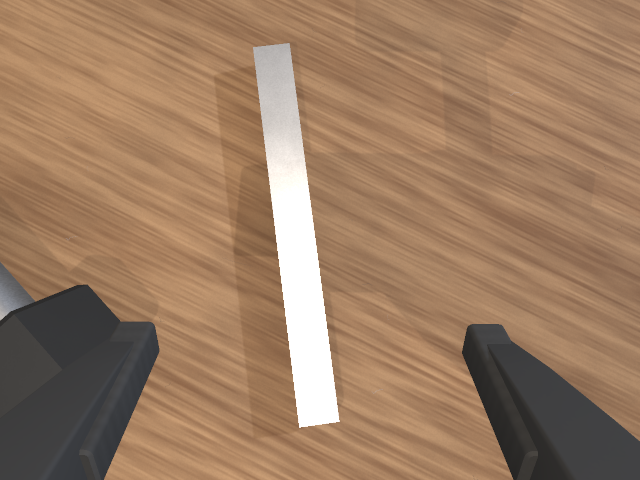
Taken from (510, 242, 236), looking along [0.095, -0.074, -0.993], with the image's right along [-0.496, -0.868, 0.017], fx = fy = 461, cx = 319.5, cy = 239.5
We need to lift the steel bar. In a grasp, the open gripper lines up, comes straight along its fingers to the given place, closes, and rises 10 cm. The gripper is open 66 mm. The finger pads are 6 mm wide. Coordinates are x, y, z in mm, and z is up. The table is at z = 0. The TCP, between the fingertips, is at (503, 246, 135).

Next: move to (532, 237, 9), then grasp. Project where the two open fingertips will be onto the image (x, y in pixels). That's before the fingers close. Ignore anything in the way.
(232, 252) and (365, 253)

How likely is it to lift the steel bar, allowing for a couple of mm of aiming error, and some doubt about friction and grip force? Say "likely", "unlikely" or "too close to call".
likely
